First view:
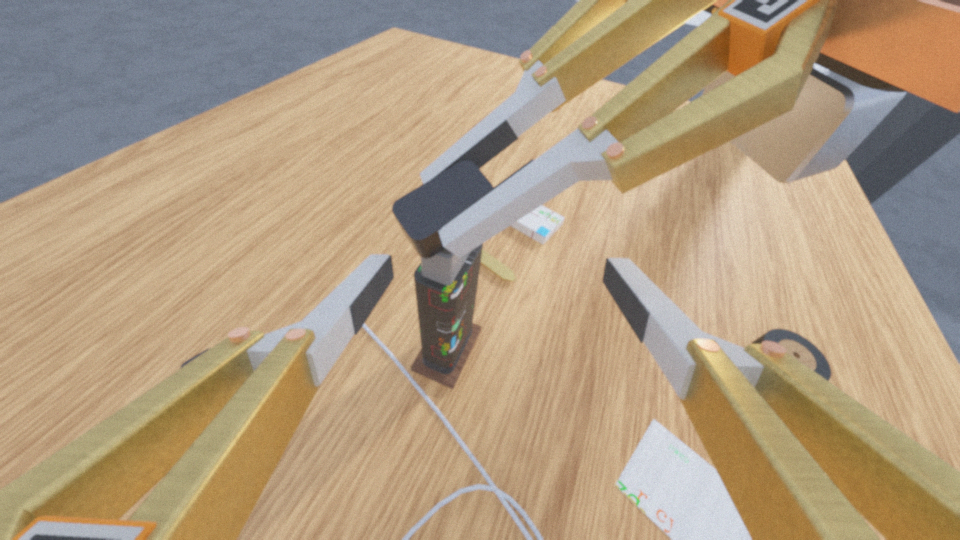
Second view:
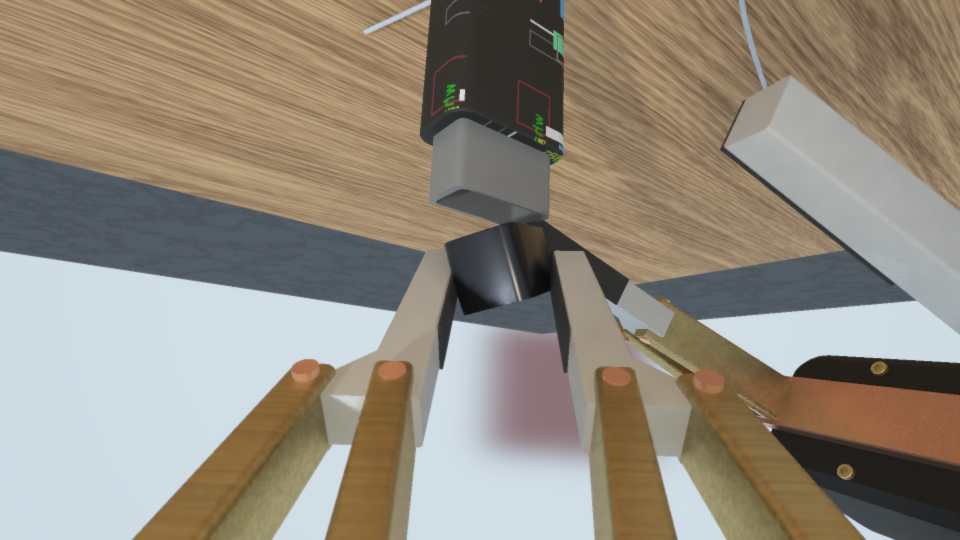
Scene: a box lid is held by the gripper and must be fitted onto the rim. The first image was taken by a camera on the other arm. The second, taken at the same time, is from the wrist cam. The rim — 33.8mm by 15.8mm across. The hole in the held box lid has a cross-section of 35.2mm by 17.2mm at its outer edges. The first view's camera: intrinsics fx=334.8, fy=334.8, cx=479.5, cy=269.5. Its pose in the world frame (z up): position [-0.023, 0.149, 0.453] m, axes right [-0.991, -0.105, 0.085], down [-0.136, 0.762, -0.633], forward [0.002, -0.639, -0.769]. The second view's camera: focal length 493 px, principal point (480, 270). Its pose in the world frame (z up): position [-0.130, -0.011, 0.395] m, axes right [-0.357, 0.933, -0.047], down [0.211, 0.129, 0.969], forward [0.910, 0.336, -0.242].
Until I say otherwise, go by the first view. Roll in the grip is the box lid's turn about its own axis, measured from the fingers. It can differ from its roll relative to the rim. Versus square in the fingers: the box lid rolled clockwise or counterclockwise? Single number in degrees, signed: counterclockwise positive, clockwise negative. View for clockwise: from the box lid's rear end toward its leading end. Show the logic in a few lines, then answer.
Across its leading end, its midline runs from (411, 244) to (483, 199)
Square in the fingers, that would run from (406, 234) to (489, 209)
So it's rolled about 17° counterclockwise
Final answer: 17

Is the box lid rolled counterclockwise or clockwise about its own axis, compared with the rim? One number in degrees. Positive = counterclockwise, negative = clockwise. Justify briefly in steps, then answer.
Across its leading end, its midline runs from (411, 244) to (483, 199)
Matched to the rim, that would run from (429, 259) to (466, 187)
So it's rolled about 32° clockwise
Final answer: -32

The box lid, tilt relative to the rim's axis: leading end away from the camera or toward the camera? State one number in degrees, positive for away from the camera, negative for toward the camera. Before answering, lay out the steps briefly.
If it were straight, the box lid would be seen about 47° from end-on
It's seen about 28° from end-on
Its rear end leans 47 - 28 = 19° toward the camera, so its leading end points away from the camera
Final answer: 19

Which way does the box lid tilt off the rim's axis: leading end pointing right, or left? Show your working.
Leading end at (448, 221)
10 mm back along its center line: (445, 210)
If it were straight, that would be at (448, 203)
The difference has a component of 2.7 px left
At about 2.41 px/mm, that's 2.7 / 2.41 = 1.1 mm
Its rear end leans asin(1.1 / 10) = 6° that way, so its leading end points right
Final answer: right
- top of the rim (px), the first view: (450, 229)
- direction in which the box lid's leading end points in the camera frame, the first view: [0.02, 0.33, 0.94]
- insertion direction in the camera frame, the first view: [-0.09, 0.63, 0.77]
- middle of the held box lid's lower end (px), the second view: (496, 235)
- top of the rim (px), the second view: (490, 209)
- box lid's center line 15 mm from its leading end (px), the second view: (510, 285)
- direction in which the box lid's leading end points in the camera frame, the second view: [-0.26, -0.96, 0.05]
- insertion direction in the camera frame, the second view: [0.05, -0.97, 0.24]
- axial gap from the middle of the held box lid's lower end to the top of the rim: 7.0 mm
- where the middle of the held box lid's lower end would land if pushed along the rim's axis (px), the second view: (497, 211)
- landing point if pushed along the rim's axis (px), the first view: (448, 233)

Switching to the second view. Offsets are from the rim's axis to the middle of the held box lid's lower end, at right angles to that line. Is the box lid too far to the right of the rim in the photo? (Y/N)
Y
